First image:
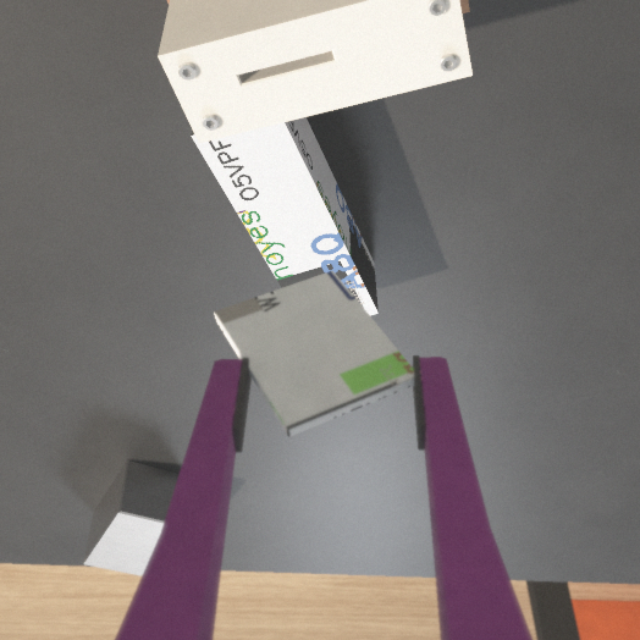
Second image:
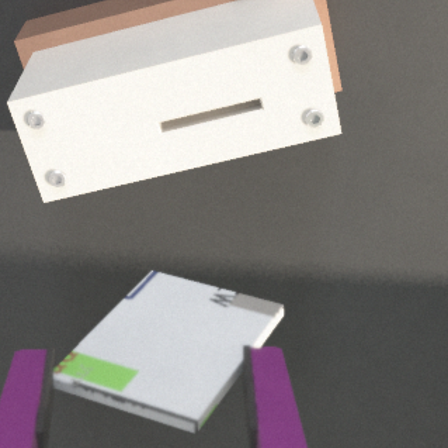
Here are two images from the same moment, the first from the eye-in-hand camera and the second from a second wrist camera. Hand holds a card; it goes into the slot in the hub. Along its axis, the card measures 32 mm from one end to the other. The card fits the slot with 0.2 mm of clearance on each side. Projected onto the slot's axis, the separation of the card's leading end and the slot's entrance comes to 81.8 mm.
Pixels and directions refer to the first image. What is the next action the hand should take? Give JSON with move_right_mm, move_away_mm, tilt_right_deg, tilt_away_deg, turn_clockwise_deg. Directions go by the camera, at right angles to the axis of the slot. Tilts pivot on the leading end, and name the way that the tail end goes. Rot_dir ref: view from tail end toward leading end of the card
{"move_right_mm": 1.2, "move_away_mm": 0.4, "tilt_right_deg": -25, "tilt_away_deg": 6, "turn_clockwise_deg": -14}
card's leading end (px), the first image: [274, 294]
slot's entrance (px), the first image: [286, 68]
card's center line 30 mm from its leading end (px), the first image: [350, 398]
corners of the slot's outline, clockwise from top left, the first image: [238, 75], [332, 51], [334, 61], [241, 84]
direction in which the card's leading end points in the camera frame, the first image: [-0.49, -0.61, 0.62]
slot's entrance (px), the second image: [210, 116]
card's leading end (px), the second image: [216, 292]
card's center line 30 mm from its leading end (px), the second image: [126, 396]
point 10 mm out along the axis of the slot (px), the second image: [210, 131]
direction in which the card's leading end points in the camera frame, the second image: [0.44, -0.53, 0.73]
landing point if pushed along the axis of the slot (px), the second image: [214, 118]
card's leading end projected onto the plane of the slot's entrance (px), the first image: [281, 66]
